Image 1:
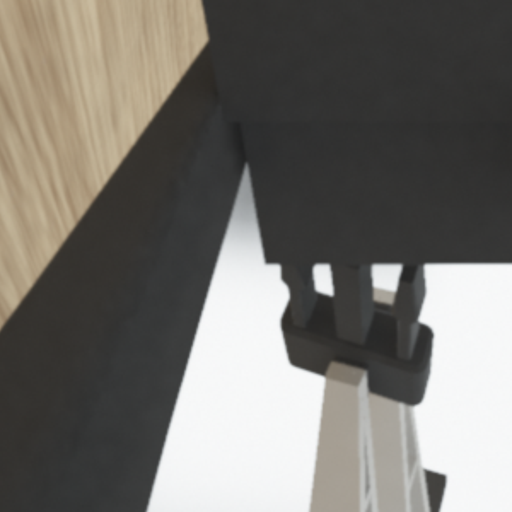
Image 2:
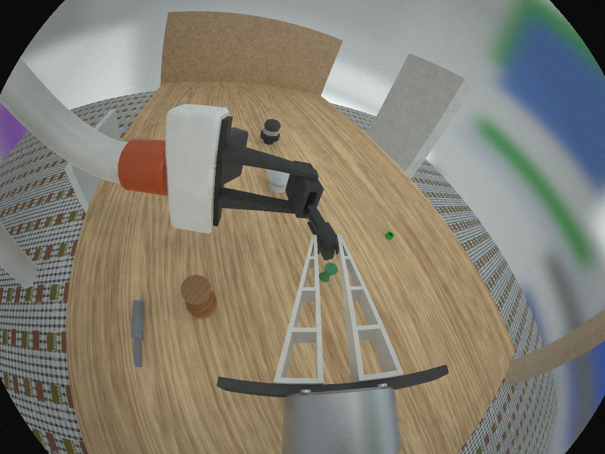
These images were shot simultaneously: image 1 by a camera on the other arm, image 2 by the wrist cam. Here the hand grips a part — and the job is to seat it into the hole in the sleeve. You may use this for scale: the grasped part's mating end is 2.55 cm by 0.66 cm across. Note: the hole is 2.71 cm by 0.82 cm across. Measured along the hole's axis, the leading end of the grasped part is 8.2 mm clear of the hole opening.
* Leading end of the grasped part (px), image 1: (350,246)
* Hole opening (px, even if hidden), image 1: (391,217)
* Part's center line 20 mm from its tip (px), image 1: (354,304)
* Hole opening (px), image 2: (309,203)
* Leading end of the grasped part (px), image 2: (310,214)
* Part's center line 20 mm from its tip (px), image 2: (318,228)
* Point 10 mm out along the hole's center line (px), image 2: (312,209)
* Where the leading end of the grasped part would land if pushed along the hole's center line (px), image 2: (308,209)
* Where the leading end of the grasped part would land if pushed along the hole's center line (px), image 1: (348,212)

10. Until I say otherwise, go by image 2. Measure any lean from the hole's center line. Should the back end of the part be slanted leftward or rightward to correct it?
It should be slanted leftward.

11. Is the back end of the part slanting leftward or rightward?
It slants rightward.

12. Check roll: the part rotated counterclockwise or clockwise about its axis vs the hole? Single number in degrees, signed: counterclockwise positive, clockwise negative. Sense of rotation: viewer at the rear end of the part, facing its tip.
17

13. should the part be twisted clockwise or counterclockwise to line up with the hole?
clockwise

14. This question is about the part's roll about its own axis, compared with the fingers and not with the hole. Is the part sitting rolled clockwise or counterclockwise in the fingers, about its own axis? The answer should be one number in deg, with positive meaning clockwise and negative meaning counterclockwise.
1

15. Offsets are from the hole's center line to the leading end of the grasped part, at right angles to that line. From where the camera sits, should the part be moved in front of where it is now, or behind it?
in front

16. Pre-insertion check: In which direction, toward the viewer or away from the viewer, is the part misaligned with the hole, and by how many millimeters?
Away from the viewer, 6 mm

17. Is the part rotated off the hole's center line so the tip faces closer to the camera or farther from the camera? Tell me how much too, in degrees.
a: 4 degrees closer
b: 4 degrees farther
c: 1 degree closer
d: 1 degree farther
a
